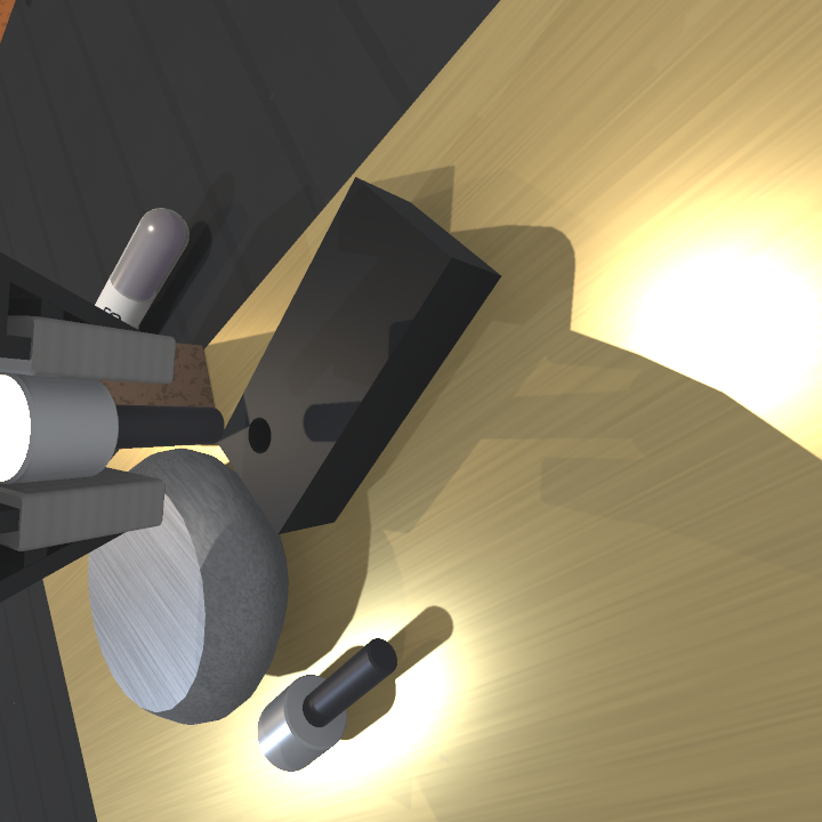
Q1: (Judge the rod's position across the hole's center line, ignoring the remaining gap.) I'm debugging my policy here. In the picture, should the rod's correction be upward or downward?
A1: Downward

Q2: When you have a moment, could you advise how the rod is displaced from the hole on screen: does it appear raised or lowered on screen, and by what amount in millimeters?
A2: Raised, 2 mm

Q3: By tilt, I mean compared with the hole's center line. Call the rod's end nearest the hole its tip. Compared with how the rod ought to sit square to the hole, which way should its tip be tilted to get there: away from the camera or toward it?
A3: Toward it

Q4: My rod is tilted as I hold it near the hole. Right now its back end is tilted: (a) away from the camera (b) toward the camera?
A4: b

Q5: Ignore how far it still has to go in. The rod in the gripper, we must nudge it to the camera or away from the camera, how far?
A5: Away from the camera, 1 mm.

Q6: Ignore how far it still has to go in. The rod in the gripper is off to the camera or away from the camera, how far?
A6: To the camera, 1 mm.

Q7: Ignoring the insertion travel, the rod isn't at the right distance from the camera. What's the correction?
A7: Move it farther from the camera.
